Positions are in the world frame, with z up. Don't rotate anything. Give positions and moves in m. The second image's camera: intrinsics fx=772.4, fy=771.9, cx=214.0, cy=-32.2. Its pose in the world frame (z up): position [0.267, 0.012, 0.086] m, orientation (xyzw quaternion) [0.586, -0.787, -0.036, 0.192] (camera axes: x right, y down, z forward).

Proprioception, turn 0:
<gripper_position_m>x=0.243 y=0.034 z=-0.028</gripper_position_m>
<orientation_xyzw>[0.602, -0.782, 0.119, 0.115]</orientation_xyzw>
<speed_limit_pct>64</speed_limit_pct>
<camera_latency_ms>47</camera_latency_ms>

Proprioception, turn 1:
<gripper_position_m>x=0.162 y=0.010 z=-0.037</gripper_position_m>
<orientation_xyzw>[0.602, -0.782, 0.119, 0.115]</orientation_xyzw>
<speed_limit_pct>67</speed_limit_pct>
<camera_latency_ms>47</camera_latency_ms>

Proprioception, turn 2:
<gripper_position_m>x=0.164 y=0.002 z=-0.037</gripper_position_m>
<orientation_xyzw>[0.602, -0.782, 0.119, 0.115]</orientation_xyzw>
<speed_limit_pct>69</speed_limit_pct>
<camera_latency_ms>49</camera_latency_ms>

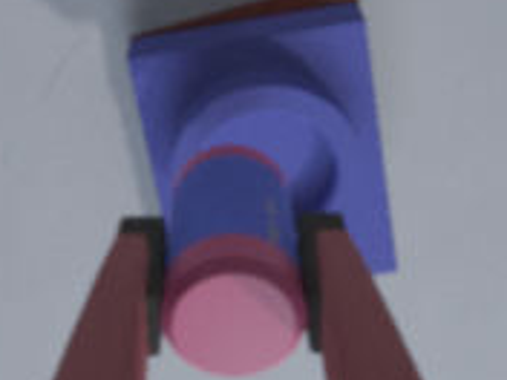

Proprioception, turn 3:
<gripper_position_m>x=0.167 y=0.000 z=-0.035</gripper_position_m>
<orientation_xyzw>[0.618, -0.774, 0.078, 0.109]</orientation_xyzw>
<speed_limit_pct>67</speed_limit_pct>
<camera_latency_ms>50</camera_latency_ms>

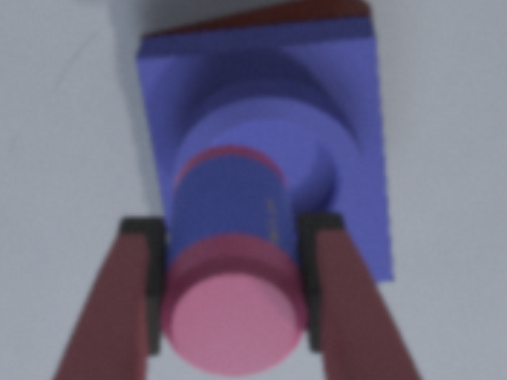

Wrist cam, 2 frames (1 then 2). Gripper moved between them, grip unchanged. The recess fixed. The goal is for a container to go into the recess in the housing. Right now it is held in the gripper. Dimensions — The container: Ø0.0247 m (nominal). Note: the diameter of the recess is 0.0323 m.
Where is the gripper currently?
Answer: x=0.167 y=0.000 z=-0.035

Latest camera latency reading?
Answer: 50 ms
